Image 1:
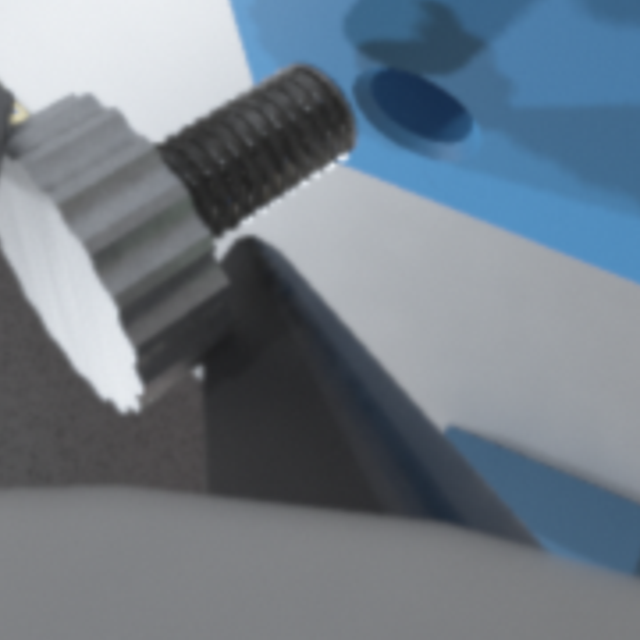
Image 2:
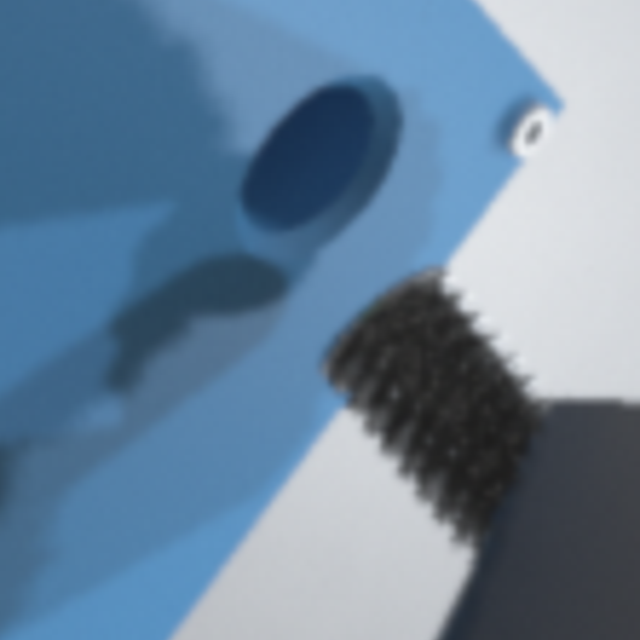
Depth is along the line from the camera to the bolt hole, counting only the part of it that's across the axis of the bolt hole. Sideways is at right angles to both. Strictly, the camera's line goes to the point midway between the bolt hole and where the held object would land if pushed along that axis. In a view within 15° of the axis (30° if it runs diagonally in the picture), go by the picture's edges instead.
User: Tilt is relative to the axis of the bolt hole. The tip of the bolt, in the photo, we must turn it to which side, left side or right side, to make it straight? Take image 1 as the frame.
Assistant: left

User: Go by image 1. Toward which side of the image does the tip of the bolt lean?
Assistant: Right

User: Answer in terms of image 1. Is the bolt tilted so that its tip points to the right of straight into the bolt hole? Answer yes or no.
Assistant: yes

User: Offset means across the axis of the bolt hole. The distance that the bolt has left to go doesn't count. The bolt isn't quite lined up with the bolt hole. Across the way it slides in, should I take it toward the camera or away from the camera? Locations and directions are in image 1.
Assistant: away

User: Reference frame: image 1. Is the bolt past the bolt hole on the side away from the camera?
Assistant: No

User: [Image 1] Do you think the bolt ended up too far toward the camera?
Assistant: Yes

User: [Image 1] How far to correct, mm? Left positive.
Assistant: -11.7 mm

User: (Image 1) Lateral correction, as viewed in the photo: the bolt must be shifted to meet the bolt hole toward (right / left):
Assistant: Right

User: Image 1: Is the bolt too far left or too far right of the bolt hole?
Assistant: left

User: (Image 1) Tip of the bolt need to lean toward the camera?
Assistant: Yes

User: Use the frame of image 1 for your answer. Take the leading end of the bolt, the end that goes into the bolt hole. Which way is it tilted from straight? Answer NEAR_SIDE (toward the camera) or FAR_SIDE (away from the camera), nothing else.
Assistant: FAR_SIDE

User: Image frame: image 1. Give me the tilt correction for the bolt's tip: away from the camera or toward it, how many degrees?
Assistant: Toward the camera, 6°
